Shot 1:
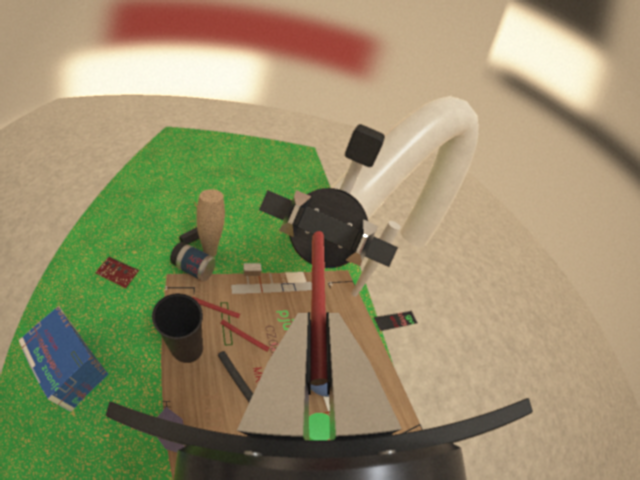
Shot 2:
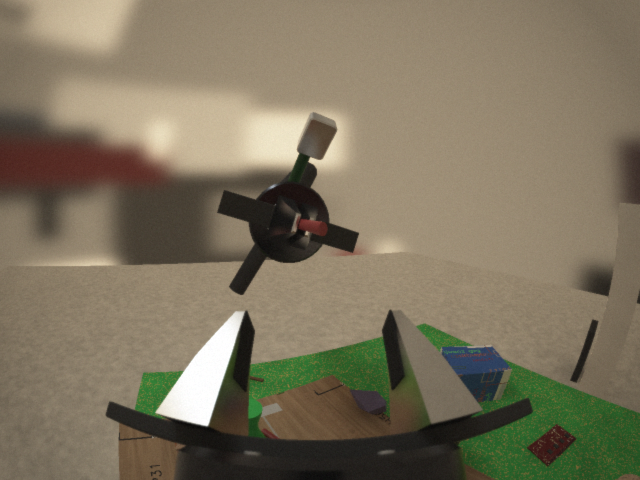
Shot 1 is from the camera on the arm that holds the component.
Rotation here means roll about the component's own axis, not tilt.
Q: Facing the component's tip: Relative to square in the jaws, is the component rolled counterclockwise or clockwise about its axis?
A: Counterclockwise

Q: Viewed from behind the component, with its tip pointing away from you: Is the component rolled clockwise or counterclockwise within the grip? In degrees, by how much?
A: 16 degrees clockwise

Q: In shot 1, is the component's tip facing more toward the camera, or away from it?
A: Away

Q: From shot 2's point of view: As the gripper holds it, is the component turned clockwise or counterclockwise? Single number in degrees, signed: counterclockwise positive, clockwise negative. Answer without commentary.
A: 16
